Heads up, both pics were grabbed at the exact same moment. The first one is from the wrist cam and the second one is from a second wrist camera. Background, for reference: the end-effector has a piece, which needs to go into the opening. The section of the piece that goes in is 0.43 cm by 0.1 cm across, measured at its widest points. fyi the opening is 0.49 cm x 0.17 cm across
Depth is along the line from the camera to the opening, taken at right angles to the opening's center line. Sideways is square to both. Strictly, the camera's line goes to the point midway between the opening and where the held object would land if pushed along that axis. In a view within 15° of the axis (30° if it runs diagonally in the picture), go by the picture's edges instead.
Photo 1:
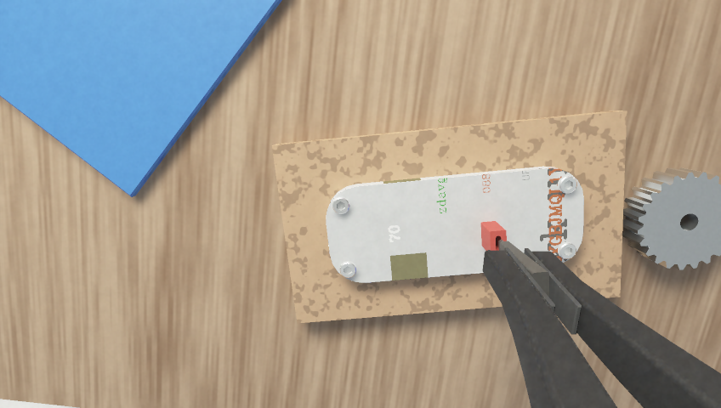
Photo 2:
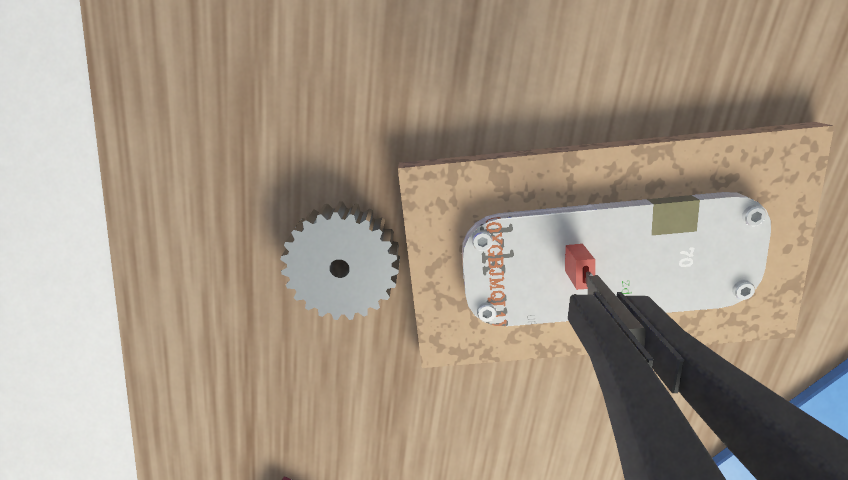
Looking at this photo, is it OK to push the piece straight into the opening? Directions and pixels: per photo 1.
Yes. It's lined up and straight, so guide it straight in.
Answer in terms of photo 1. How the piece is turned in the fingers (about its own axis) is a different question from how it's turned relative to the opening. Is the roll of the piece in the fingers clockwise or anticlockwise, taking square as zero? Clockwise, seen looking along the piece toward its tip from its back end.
anticlockwise
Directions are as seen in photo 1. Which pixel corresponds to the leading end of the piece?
(499, 245)
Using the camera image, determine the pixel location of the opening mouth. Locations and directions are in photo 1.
(498, 243)
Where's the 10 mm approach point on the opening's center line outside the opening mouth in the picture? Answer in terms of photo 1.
(509, 255)
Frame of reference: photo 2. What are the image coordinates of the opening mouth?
(585, 274)
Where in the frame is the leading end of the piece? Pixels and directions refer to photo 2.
(587, 277)
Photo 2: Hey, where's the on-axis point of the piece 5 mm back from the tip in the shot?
(593, 286)
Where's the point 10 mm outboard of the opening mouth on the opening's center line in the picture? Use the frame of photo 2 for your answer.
(598, 292)
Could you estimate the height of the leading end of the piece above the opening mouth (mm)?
1.4 mm
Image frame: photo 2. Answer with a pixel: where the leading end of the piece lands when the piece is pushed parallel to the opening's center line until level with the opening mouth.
(585, 274)
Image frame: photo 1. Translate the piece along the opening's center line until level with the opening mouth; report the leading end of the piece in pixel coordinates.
(498, 243)
